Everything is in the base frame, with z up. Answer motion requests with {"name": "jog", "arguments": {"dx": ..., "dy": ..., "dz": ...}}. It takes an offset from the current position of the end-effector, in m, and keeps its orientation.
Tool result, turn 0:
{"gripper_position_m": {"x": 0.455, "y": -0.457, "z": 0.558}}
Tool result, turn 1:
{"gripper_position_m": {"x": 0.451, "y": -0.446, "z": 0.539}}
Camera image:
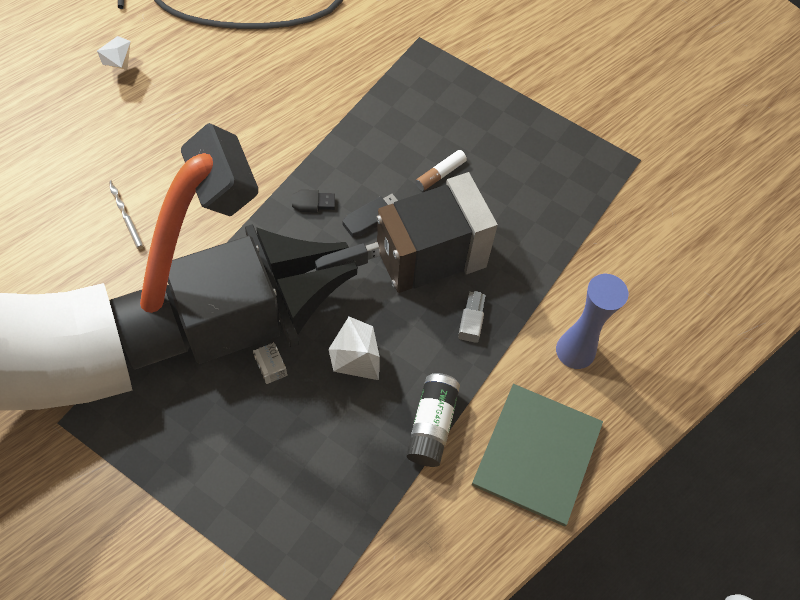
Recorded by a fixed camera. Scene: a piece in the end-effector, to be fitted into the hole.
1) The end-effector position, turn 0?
{"x": 0.455, "y": -0.457, "z": 0.558}

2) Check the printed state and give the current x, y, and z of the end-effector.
{"x": 0.451, "y": -0.446, "z": 0.539}
